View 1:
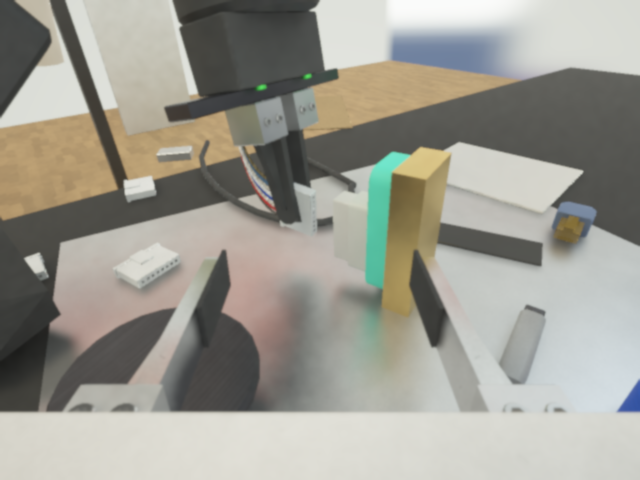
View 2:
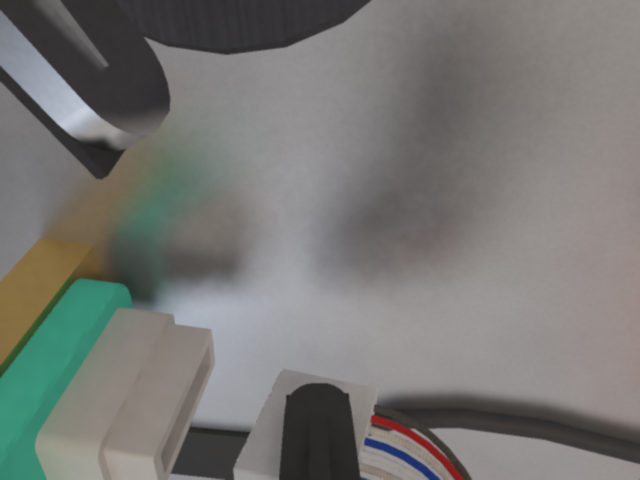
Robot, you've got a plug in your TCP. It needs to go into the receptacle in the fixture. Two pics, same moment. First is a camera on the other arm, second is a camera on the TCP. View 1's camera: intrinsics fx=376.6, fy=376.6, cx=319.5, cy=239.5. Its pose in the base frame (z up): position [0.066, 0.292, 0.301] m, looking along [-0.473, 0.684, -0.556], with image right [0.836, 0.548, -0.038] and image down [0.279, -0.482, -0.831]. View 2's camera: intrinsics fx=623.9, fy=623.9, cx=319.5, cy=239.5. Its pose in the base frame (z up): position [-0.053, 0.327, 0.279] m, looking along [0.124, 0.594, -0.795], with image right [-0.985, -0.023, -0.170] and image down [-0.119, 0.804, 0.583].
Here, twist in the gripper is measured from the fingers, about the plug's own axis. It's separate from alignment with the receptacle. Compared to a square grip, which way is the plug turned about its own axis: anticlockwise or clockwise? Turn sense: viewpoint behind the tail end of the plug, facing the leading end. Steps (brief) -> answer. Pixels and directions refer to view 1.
Across its leading end, its midline runs from [313, 192] to [314, 234]
Square in the fingers, that would run from [315, 190] to [312, 236]
So it's rolled about 9° clockwise
Final answer: Clockwise
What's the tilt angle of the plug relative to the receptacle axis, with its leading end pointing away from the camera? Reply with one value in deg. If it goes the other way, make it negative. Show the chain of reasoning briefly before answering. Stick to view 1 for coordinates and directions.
Leading end at [313, 214]
10 mm back along its center line: [297, 208]
If it were straight, that would be at [298, 209]
The difference has a component of 0.8 px nearer to the camera
At about 1.04 px/mm, that's 0.8 / 1.04 = 0.8 mm
Its tail end leans asin(0.8 / 10) = 5° that way, so its leading end points further from the camera
Final answer: 5
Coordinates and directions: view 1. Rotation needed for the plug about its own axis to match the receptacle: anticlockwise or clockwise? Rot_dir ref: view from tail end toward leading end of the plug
Anticlockwise
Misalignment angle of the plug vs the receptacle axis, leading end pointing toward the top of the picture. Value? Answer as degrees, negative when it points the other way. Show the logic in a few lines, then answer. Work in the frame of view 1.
Leading end at [313, 214]
10 mm back along its center line: [297, 208]
If it were straight, that would be at [298, 209]
The difference has a component of 1.3 px toward the top of the picture
At about 1.92 px/mm, that's 1.3 / 1.92 = 0.7 mm
Its tail end leans asin(0.7 / 10) = 4° that way, so its leading end points toward the bottom of the picture
Final answer: -4
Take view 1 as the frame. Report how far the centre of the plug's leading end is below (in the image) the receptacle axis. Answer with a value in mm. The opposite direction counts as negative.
-1.2
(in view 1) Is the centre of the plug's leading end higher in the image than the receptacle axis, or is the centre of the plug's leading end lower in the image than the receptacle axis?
Higher
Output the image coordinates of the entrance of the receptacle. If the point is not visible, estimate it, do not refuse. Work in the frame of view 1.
[339, 224]
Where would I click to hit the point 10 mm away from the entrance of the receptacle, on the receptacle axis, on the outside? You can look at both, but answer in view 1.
[322, 219]
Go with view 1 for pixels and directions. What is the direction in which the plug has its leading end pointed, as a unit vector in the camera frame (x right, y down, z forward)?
[0.85, 0.35, -0.40]
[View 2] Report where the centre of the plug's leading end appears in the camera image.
[259, 423]
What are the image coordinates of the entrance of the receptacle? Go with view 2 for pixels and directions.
[188, 404]
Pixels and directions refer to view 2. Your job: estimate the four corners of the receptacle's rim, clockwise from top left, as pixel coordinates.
[208, 344], [210, 364], [164, 474], [160, 455]
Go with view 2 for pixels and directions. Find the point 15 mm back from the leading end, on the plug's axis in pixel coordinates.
[335, 440]
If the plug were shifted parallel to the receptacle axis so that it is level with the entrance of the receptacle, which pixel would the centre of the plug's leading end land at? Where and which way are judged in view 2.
[185, 411]
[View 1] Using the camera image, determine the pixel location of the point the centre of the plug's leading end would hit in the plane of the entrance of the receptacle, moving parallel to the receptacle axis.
[339, 222]
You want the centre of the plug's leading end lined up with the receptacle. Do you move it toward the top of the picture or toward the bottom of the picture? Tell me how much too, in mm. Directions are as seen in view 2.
1.2 mm up
